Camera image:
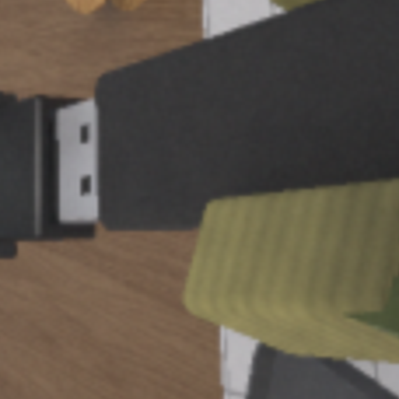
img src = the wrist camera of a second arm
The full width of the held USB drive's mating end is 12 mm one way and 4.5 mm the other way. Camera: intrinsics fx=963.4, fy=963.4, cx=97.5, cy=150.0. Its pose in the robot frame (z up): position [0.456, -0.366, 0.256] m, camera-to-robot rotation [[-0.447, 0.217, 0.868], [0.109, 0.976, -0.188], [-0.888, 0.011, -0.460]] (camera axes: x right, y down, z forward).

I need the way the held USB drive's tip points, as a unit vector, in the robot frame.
[0.99, -0.11, 0.08]
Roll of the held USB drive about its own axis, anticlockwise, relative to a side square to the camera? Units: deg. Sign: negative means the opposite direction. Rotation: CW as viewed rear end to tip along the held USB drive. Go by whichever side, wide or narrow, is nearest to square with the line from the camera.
-12
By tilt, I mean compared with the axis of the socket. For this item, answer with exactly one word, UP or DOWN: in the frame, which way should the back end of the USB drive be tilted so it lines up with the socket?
DOWN
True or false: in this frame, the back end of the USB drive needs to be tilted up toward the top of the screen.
False
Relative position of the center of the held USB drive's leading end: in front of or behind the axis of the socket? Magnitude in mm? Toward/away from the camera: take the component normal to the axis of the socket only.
behind, 0.1 mm
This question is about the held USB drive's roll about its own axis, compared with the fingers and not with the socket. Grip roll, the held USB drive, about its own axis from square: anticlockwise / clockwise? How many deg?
anticlockwise, 20 degrees
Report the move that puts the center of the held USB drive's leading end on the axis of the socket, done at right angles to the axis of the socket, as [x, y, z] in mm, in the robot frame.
[0.0, 0.1, 0.1]
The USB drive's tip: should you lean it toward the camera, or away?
toward
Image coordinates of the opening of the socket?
(68, 167)
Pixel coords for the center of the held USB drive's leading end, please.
(76, 165)
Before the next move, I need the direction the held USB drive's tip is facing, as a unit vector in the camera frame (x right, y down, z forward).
[-0.52, 0.11, 0.84]
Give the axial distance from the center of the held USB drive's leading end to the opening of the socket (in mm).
1.4 mm
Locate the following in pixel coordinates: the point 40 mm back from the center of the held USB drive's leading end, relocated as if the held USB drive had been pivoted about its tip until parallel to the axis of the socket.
(379, 126)
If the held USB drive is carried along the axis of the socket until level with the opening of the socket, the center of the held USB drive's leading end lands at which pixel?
(68, 166)
